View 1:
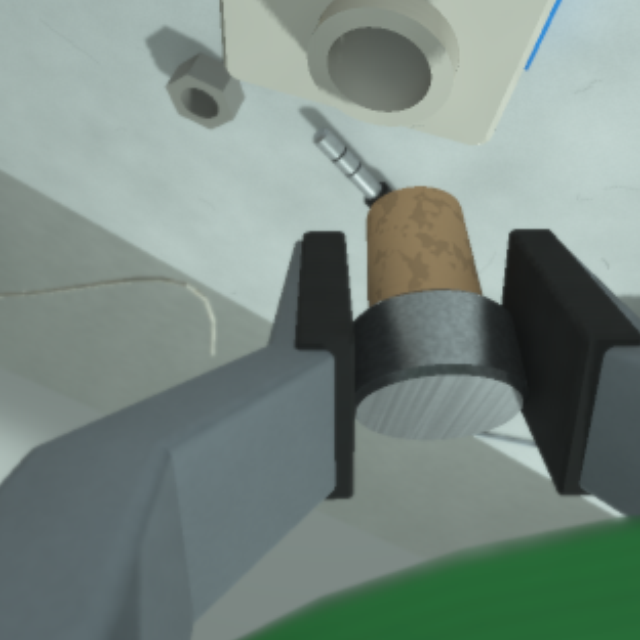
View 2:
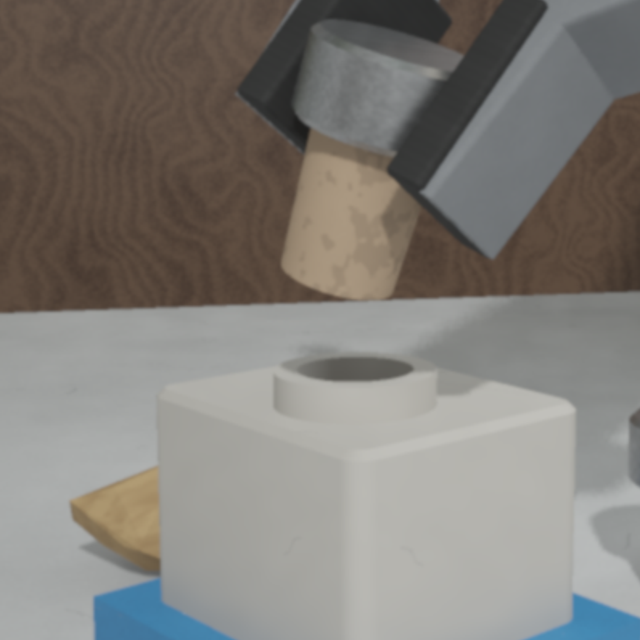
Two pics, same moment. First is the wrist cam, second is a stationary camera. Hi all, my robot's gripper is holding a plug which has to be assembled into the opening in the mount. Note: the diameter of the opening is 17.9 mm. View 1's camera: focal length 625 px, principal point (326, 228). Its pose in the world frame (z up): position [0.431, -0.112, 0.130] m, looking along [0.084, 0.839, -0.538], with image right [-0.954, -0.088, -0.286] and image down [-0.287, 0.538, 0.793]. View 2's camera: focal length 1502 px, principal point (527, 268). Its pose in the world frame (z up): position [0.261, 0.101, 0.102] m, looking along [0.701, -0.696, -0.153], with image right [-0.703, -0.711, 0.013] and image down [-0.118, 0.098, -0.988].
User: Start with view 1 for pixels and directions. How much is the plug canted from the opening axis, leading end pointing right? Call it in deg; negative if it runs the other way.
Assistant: -17

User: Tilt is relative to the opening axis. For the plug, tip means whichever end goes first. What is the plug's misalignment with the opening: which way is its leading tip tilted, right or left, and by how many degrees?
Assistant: Left, 17 degrees

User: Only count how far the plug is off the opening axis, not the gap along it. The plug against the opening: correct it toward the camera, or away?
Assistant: toward the camera

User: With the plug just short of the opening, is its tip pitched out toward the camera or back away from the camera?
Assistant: Back away from the camera
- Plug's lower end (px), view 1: (414, 218)
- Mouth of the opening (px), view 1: (378, 72)
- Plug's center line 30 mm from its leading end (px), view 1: (435, 385)
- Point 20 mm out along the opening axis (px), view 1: (346, 159)
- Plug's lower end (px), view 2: (337, 276)
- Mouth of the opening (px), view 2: (355, 369)
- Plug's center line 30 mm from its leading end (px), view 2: (393, 72)
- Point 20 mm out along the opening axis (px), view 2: (354, 240)
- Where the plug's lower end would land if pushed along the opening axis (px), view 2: (338, 397)
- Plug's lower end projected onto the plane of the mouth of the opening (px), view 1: (433, 144)

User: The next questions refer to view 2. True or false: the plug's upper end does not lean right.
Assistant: false

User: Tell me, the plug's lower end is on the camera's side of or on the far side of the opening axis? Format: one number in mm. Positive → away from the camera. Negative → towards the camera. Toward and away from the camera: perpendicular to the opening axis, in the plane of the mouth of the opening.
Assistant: -18.2
